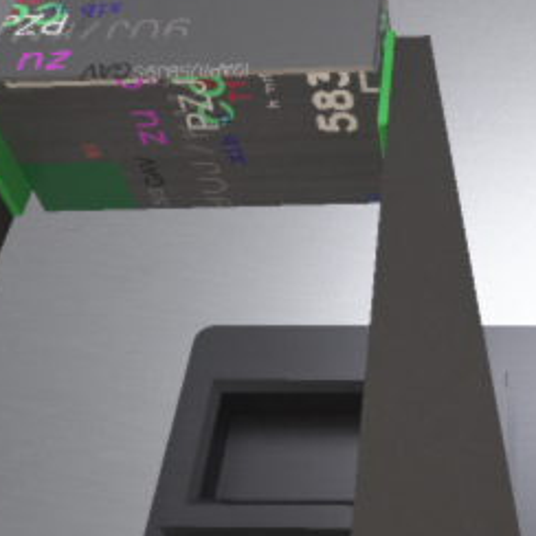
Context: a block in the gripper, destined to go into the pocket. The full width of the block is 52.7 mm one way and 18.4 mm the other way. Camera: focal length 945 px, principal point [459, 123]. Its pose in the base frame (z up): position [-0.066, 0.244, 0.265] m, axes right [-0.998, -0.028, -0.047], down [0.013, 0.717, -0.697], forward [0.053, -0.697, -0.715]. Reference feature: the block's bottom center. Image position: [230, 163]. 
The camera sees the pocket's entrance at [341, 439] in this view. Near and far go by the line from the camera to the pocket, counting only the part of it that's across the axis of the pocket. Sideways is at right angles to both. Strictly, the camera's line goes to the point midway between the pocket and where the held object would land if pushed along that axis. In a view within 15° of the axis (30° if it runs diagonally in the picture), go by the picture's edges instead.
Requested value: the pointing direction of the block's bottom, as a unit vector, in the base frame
[0.00, 0.00, -1.00]

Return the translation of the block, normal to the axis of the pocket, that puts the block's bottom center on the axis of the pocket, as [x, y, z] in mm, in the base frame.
[-5.8, 3.3, 0.0]

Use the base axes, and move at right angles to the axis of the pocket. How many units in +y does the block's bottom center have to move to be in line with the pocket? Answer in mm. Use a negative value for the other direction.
3.3

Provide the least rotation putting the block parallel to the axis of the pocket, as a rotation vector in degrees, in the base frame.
[0, 0, 0]

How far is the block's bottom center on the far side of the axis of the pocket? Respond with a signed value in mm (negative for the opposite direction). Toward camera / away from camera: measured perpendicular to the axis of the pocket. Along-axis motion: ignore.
5.3

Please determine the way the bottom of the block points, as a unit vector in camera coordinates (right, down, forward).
[0.05, 0.70, 0.72]

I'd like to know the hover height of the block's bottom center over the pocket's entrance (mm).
87.1 mm

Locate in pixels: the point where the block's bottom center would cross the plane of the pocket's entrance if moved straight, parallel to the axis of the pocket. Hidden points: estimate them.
[317, 425]
